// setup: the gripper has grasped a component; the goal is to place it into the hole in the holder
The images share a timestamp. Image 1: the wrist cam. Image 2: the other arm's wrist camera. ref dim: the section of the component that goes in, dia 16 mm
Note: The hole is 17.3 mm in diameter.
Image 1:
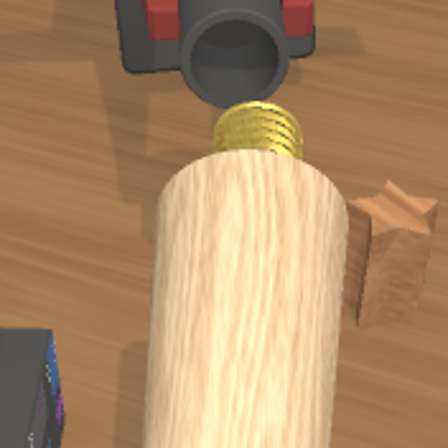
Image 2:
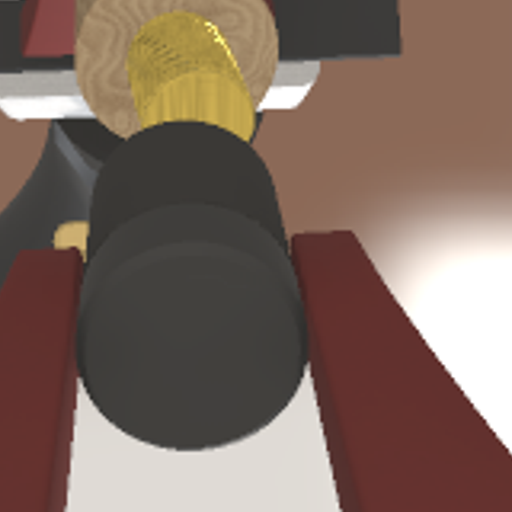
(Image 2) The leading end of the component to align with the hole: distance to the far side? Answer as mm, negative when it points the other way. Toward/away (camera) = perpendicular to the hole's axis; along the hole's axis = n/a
0

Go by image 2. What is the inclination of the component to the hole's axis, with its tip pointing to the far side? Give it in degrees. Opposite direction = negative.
8

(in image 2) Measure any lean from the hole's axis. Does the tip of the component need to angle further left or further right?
Further left

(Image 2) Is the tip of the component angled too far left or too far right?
Too far right
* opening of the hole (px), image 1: [234, 61]
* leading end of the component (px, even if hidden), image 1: [257, 135]
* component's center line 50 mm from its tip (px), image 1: [242, 356]
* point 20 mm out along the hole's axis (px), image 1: [239, 114]
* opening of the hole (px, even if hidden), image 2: [183, 206]
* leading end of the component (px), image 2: [199, 124]
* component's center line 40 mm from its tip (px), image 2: [163, 14]
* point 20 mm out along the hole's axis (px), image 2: [180, 145]
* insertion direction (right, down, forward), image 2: [0.03, 0.29, -0.96]
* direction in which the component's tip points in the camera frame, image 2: [0.14, 0.40, -0.90]
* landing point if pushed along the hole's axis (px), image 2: [207, 201]
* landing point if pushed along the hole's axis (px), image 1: [249, 62]

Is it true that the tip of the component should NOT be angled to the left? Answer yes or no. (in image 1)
no
